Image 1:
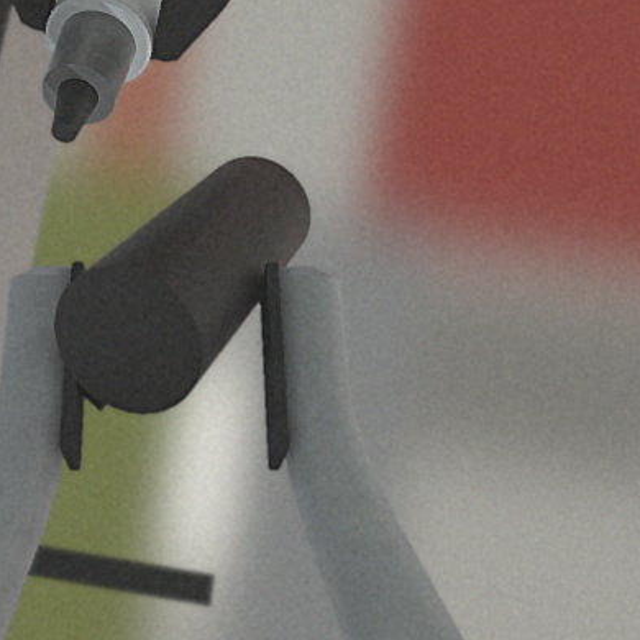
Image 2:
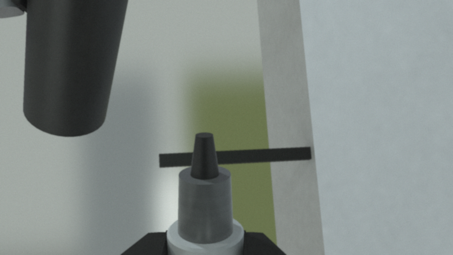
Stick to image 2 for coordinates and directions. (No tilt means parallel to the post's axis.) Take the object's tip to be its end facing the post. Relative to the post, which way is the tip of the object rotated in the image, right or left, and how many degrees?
Left, 13 degrees

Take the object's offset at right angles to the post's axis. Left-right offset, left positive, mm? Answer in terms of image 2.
31 mm

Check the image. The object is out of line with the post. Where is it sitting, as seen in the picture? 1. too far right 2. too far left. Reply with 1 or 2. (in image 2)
2

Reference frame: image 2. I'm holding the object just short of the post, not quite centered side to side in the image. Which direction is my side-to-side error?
Leftward.

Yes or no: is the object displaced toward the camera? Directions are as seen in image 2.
No

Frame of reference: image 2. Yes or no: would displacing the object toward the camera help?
Yes

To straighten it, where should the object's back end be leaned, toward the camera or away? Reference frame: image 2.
It should be leaned away from the camera.
